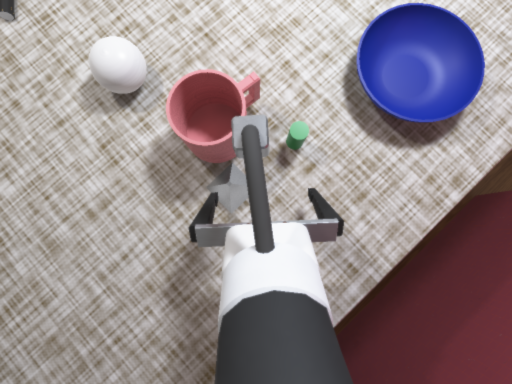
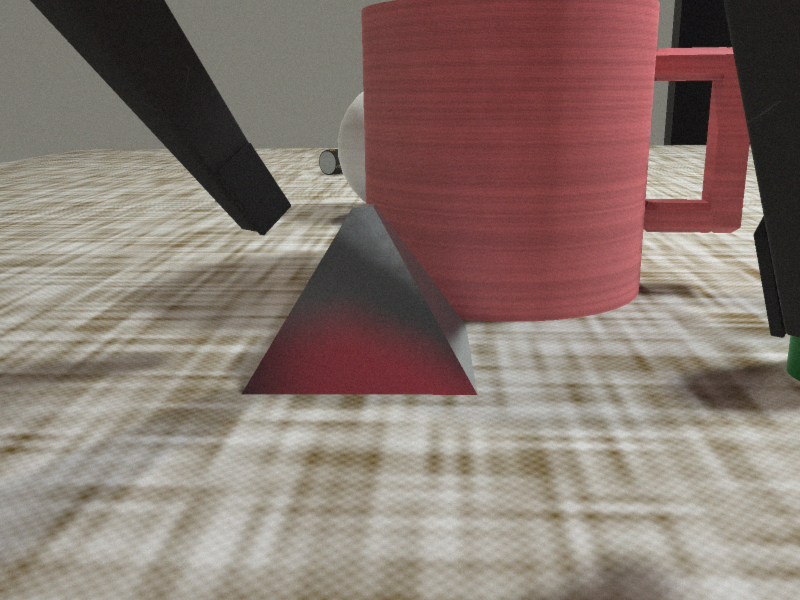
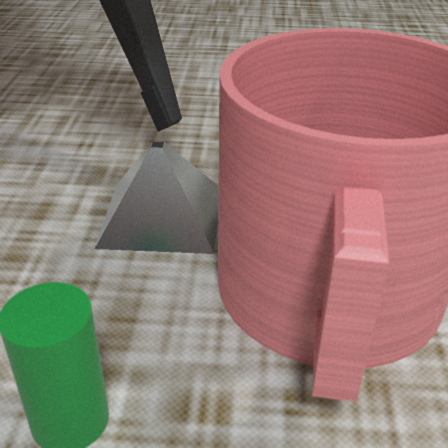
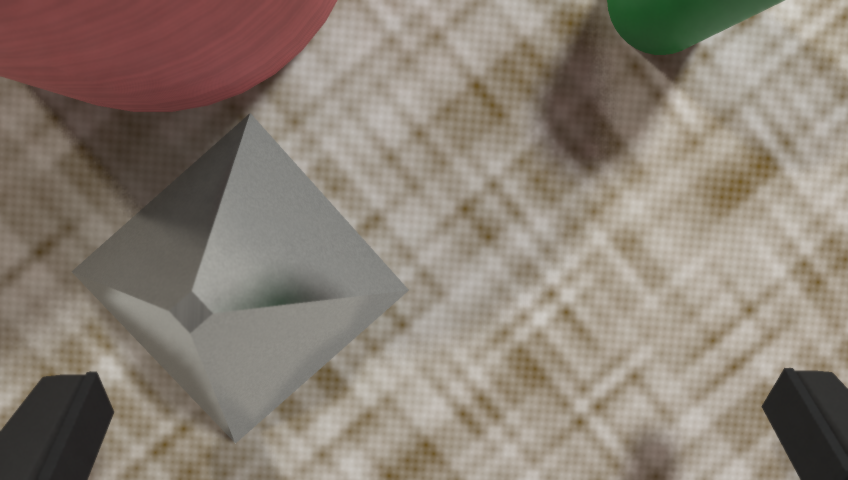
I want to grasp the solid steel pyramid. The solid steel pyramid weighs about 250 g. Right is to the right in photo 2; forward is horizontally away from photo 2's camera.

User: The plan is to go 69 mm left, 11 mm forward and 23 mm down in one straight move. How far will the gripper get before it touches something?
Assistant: All the way
